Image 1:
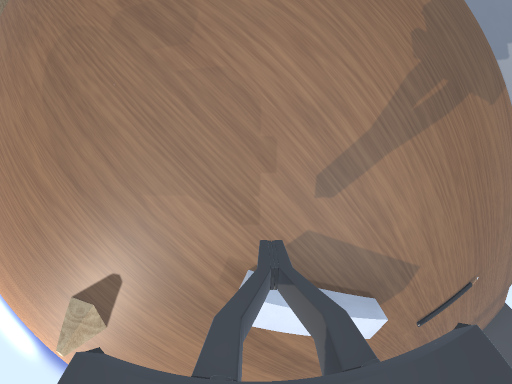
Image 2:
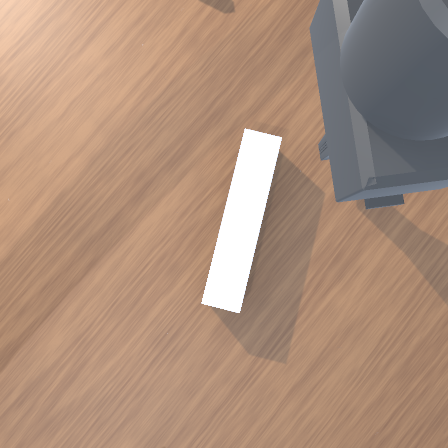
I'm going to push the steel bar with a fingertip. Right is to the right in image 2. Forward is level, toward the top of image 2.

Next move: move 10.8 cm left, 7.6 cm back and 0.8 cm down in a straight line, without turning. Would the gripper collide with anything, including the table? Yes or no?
Yes
